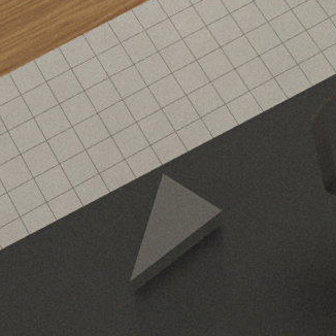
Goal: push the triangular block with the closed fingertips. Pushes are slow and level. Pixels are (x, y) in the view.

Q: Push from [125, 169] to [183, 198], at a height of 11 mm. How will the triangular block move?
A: It slides, and turns clockwise by about 40° (seen from above).
